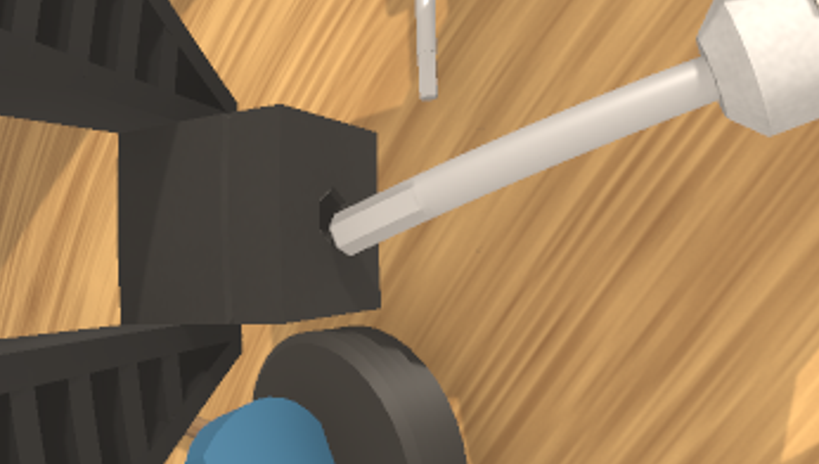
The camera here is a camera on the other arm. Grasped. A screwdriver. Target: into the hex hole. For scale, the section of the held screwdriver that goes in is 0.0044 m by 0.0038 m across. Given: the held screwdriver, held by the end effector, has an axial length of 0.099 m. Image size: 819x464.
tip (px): (340,236)
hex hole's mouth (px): (333,216)
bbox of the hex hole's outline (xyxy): [321, 193, 344, 240]
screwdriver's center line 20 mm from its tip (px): (517,155)
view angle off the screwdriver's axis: 64 degrees

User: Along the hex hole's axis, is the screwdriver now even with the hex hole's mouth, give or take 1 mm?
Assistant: yes
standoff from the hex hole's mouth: 0.7 mm
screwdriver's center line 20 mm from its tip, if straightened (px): (526,225)
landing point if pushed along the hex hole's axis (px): (333,236)
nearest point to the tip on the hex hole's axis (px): (339,216)

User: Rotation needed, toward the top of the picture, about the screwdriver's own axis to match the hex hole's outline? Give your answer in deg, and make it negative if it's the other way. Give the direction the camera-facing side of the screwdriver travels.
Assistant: 8

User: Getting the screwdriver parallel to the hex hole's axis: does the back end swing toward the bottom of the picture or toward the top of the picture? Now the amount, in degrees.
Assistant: 19 degrees down

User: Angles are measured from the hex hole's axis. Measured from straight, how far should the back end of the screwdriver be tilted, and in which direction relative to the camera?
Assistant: 5°, toward the camera

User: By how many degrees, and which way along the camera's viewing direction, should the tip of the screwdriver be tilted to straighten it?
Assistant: 5° away from the camera

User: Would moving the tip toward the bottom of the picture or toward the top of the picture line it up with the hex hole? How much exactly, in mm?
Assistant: 2.0 mm up
